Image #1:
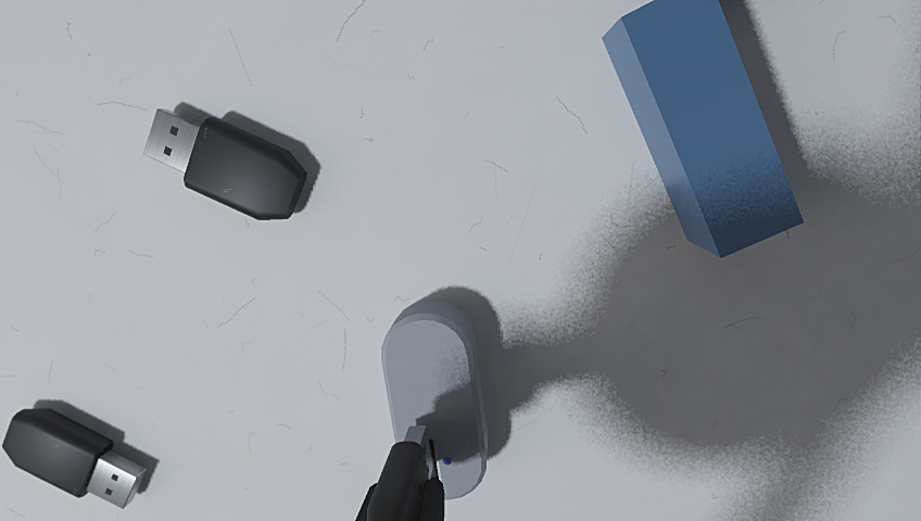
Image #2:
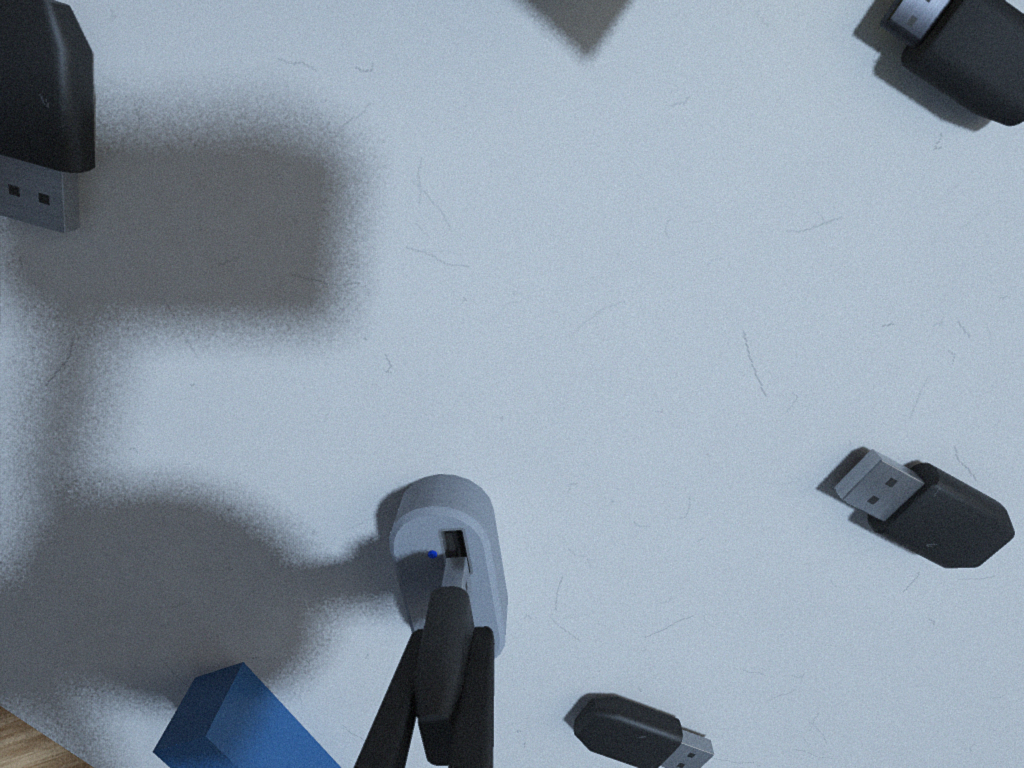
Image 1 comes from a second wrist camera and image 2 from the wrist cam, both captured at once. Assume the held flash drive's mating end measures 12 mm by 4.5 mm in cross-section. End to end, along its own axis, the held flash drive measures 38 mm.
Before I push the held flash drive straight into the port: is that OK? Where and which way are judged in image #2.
No. Tilt the held flash drive's back end 2 deg farther from the camera, pivoting on its tip. Shift the held flash drive 1.9 mm left and 5.1 mm closer to the camera. Then guide it straight in.
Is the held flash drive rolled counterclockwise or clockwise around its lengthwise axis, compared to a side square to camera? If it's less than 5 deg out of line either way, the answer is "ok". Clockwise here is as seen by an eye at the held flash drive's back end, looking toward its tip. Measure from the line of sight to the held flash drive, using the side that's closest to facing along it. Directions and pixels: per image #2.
Counterclockwise
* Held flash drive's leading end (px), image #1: (421, 447)
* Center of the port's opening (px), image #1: (426, 462)
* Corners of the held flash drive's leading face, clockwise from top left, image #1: (408, 425), (426, 424), (433, 468), (415, 469)
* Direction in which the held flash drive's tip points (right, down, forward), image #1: [0.10, -0.24, 0.97]
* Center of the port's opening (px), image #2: (455, 552)
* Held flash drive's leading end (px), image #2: (460, 578)
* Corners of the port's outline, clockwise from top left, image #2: (440, 531), (462, 529), (470, 572), (449, 574)
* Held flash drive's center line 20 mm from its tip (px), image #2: (450, 651)
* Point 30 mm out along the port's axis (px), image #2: (434, 670)
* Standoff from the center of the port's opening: 2.1 mm
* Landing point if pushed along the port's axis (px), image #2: (461, 571)
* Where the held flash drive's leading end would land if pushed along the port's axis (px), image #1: (422, 442)
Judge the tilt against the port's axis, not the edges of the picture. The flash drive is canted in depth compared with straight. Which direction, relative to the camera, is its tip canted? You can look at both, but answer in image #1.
Toward the camera
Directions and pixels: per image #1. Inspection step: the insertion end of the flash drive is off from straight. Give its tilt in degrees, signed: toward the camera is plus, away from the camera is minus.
2°
